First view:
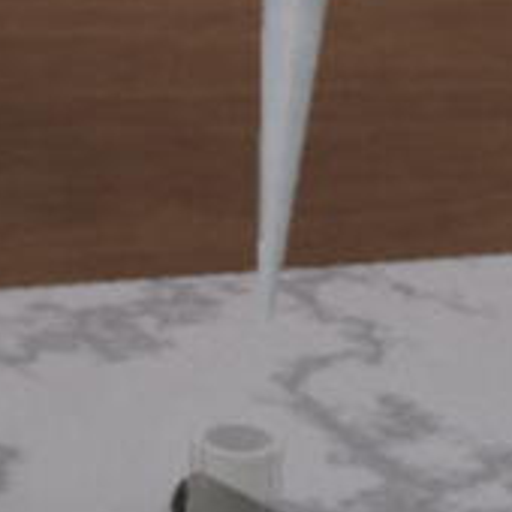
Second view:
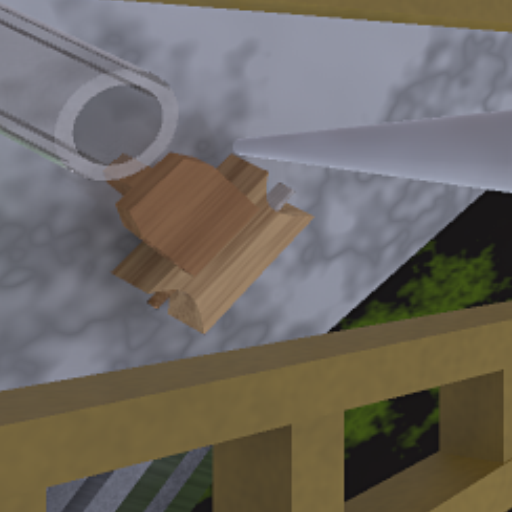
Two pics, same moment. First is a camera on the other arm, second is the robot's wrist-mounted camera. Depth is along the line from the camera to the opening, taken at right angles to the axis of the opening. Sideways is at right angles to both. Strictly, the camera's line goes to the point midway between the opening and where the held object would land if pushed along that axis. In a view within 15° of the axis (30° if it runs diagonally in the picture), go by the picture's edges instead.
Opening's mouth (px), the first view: (238, 437)
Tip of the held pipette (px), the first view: (265, 323)
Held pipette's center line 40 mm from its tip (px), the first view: (288, 65)
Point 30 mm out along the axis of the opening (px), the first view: (250, 259)
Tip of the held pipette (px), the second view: (240, 146)
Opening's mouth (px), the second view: (119, 125)
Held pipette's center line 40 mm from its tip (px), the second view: (476, 150)
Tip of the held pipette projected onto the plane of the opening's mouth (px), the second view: (141, 99)
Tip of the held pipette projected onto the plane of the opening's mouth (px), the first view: (257, 432)
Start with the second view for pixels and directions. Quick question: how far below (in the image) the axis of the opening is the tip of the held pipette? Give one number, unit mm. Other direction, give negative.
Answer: -4.1
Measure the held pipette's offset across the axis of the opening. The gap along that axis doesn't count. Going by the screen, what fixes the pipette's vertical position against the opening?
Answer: Bring it lower
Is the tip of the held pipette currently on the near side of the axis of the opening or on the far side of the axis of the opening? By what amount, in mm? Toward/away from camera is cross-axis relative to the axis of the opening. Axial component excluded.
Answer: Far side, 0.4 mm
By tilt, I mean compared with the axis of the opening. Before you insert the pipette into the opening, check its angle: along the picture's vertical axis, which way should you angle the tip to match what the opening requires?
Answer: Up
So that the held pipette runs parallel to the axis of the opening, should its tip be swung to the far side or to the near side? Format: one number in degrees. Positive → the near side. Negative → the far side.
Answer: 12
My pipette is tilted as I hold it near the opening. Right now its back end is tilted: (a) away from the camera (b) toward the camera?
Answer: b
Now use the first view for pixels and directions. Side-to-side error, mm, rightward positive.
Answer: 3.0 mm
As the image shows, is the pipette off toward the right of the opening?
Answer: Yes
